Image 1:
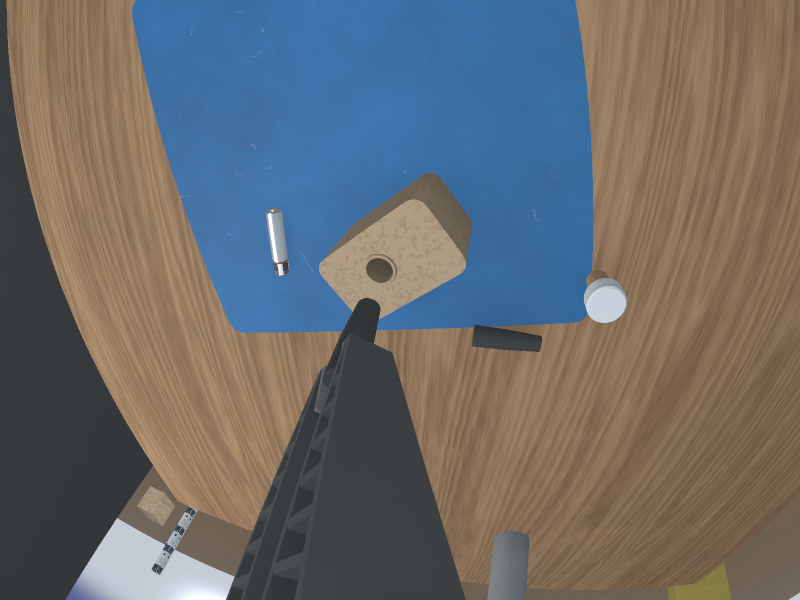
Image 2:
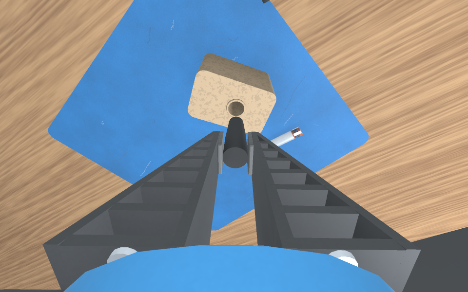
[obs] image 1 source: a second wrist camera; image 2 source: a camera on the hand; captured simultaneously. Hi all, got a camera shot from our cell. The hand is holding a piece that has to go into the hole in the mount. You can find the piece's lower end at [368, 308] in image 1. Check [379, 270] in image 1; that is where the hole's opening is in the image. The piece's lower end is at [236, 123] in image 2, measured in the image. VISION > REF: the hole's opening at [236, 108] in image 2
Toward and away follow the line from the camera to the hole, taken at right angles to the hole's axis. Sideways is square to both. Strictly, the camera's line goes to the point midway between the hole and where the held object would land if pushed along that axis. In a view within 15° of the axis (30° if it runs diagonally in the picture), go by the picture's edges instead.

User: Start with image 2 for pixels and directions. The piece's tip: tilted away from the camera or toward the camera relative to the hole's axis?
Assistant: away

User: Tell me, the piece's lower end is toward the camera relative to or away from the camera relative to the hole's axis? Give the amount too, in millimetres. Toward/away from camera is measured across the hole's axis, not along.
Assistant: toward, 4 mm

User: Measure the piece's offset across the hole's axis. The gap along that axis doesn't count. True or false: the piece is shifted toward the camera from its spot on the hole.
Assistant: True

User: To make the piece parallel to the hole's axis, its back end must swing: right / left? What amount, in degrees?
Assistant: right, 0.2°

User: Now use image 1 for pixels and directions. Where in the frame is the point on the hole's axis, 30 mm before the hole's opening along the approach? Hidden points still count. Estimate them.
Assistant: [361, 303]

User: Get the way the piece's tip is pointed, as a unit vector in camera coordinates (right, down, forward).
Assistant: [0.14, -0.56, 0.82]

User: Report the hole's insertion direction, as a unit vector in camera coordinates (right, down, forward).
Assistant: [0.21, -0.52, 0.83]

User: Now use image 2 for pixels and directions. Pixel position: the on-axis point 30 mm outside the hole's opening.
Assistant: [235, 127]

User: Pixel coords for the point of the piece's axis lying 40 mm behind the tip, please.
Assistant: [235, 153]

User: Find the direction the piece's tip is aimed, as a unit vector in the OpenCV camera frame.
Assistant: [0.00, -0.51, 0.86]

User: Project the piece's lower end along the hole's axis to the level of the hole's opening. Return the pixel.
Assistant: [236, 104]

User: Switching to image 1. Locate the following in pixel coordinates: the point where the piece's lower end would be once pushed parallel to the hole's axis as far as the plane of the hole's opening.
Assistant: [385, 275]

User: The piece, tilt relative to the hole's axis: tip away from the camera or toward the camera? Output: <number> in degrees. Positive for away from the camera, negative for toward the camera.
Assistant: -0.5
